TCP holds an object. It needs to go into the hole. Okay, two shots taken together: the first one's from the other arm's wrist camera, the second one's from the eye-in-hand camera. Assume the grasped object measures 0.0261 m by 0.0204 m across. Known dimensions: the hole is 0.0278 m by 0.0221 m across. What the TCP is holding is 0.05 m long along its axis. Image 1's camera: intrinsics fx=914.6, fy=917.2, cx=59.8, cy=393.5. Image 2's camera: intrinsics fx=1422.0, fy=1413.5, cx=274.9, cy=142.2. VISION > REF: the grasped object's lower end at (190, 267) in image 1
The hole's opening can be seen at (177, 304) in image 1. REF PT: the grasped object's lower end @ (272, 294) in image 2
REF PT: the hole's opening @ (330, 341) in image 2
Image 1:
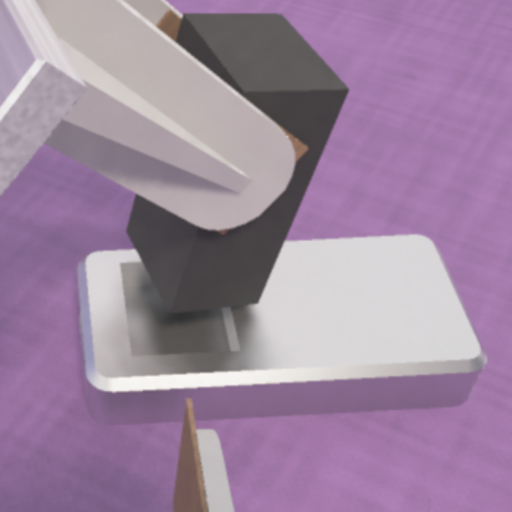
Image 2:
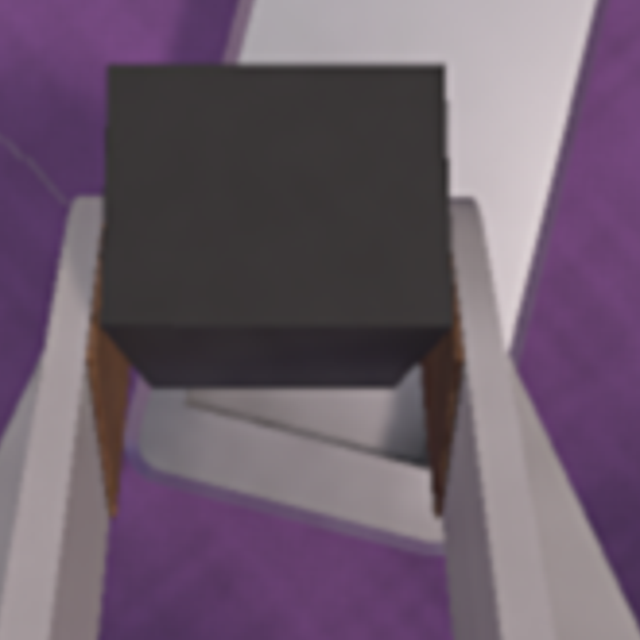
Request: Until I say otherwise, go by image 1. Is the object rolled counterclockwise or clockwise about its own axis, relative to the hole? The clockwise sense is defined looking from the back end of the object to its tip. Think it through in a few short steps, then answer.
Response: Across its tip, its midline runs from (146, 271) to (232, 263)
Matched to the hole, that would run from (143, 262) to (236, 271)
So it's rolled about 15° counterclockwise
Answer: Counterclockwise

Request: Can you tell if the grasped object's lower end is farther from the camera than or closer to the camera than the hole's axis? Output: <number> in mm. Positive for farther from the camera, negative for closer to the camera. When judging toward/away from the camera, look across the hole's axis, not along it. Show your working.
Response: Tip at (190, 267), hole at (177, 304)
Gap along the axis ≈ 3.5 mm
Pushed straight in, it lands at (189, 279)
Its miss has a component of 26.6 px farther from the camera
Scale that way ≈ 3.28 px/mm
Offset = 26.6 / 3.28 = 8.1 mm
Answer: 8.1

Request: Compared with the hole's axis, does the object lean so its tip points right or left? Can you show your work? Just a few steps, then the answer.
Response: Tip at (190, 267)
30 mm back along its center line: (231, 146)
If it were straight, that would be at (203, 149)
The difference has a component of 27.9 px right
At about 5.33 px/mm, that's 27.9 / 5.33 = 5.2 mm
Its back end leans asin(5.2 / 30) = 10° that way, so its tip points left
Answer: Left

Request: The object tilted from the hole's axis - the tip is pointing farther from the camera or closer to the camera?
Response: Closer
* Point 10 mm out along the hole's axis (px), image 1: (180, 269)
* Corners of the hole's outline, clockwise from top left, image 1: (119, 262), (219, 257), (240, 350), (131, 356)
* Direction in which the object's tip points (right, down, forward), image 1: [-0.16, 0.66, 0.73]
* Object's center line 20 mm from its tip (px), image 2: (274, 261)
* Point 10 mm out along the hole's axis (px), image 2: (334, 347)
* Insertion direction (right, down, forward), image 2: [0.00, 0.07, 1.00]
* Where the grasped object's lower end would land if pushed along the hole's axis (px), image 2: (272, 293)

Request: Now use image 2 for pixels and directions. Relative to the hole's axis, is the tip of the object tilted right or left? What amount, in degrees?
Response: 0°
